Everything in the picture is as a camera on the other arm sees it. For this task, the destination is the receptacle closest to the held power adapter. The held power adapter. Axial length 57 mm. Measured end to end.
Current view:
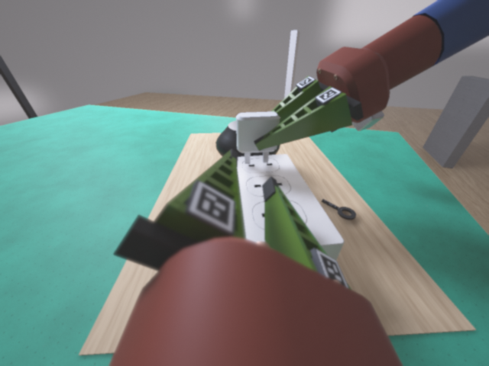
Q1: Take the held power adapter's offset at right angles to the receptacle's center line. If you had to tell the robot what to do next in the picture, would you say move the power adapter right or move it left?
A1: I'd say move it right.
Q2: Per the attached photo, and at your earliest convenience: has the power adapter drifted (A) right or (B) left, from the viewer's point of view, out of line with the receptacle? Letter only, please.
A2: B
